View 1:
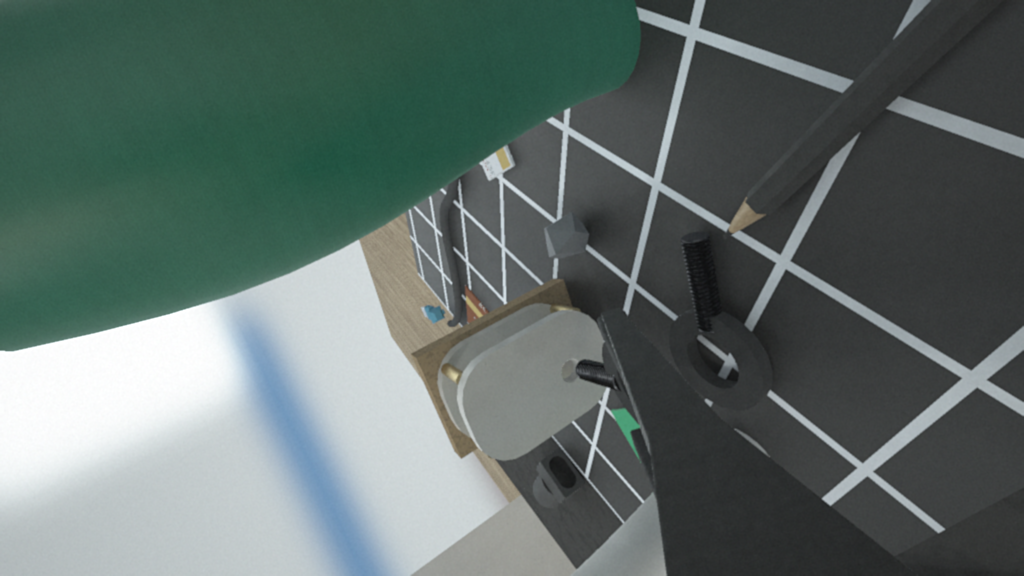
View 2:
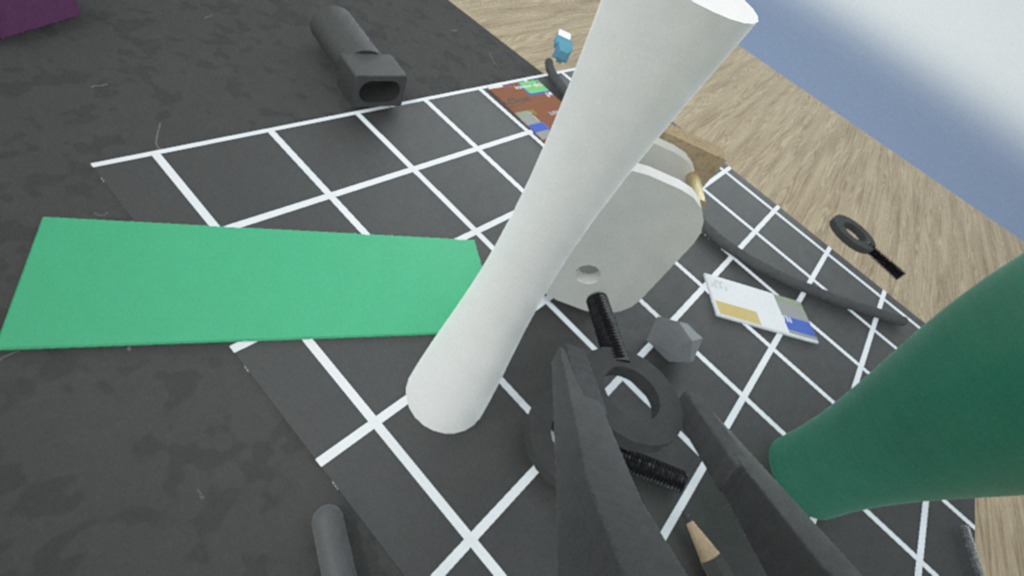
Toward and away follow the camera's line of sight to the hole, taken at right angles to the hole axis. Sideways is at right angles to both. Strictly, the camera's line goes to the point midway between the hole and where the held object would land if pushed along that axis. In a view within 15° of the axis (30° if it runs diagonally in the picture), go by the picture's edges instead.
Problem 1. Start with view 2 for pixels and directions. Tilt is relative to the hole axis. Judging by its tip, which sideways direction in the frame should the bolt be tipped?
Right
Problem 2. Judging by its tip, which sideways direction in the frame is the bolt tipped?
Left
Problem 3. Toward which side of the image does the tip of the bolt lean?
Left
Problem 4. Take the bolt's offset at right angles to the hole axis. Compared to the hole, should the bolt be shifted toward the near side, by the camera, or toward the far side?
Toward the near side, 1.5 mm.
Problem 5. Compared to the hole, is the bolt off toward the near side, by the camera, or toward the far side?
Toward the far side, 1.5 mm.
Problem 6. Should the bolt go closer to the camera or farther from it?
Closer
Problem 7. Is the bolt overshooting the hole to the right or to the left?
right
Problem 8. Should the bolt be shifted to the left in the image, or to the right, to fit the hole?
It should be shifted to the left.
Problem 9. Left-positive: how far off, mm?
-3.4 mm
